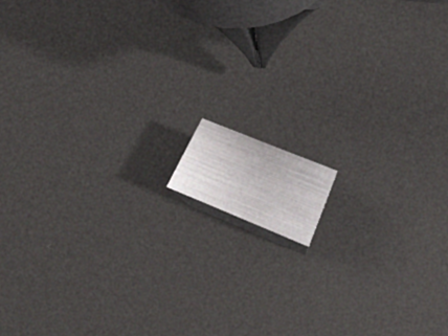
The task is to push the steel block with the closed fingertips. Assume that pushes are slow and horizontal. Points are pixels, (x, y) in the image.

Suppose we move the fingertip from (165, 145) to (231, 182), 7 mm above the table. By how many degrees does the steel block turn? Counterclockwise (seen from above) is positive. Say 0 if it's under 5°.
0
